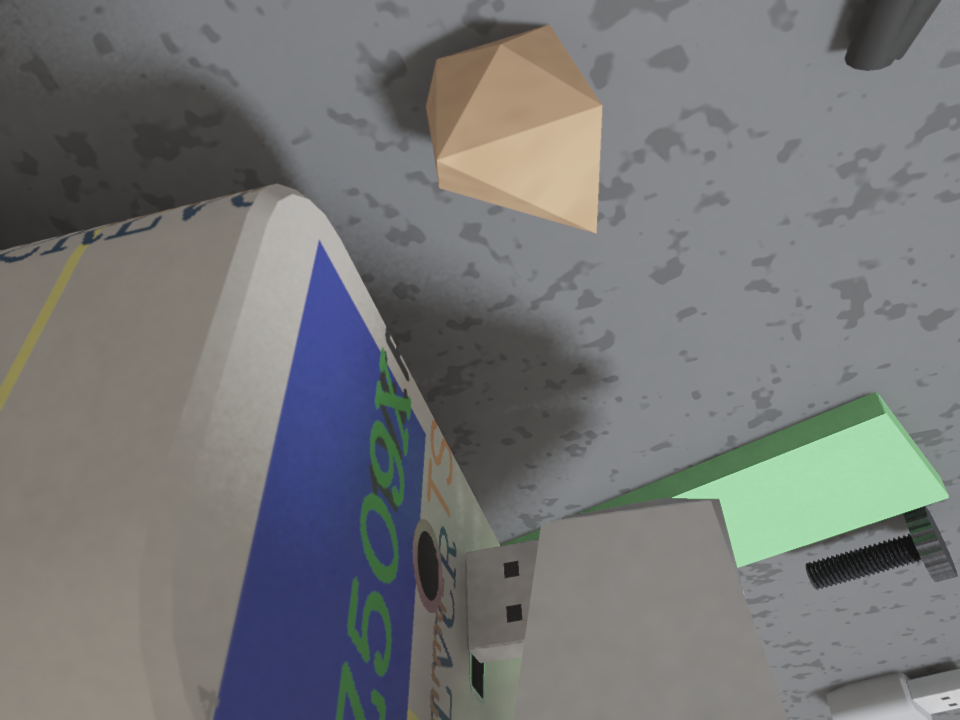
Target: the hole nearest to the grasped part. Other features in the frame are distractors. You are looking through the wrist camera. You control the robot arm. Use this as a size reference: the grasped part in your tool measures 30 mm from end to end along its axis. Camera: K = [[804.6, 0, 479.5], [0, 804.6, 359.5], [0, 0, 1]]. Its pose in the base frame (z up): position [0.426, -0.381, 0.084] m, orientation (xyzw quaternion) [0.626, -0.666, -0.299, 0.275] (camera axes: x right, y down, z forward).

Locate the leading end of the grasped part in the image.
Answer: (471, 606)
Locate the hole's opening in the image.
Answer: (477, 638)
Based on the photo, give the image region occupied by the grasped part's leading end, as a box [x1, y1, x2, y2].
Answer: [464, 551, 479, 664]
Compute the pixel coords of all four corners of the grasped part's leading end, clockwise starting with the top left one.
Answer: (464, 551), (476, 567), (479, 664), (466, 650)
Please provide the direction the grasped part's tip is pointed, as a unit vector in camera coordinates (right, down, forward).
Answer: [-0.95, 0.22, 0.21]
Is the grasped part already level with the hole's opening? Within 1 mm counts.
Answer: yes
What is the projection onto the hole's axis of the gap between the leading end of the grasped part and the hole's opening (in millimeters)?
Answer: 0.4 mm
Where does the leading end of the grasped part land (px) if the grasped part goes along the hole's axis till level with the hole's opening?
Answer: (468, 606)
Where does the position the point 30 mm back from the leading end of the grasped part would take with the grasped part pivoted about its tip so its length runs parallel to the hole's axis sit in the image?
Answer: (733, 575)
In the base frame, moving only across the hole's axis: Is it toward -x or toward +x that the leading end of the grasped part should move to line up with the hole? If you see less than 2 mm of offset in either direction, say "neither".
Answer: -x
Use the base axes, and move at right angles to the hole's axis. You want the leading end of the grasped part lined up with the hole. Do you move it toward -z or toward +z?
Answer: +z
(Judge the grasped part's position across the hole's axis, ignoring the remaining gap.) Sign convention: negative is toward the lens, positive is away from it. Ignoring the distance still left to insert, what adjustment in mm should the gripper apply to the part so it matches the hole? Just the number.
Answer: 2.9
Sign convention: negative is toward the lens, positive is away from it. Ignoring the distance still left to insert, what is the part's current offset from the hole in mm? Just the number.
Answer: -2.9
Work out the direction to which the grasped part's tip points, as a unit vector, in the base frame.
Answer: [-0.24, 0.97, 0.03]
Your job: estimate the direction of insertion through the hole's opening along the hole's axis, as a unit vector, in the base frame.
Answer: [-0.21, 0.98, 0.00]
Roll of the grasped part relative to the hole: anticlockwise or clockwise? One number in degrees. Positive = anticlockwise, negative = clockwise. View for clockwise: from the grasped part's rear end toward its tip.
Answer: 2.3
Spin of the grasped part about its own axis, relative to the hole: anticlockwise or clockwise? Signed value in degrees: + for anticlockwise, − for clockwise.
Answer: 2.3
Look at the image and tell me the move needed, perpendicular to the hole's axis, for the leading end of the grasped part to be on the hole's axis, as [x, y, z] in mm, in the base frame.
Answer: [-4.0, -0.8, 2.1]
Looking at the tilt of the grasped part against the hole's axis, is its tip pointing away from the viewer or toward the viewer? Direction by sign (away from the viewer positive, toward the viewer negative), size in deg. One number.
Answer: 1.3
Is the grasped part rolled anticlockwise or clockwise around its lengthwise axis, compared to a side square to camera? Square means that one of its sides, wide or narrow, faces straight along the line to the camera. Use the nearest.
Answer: clockwise
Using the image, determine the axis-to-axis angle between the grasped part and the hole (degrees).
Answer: 2.9°
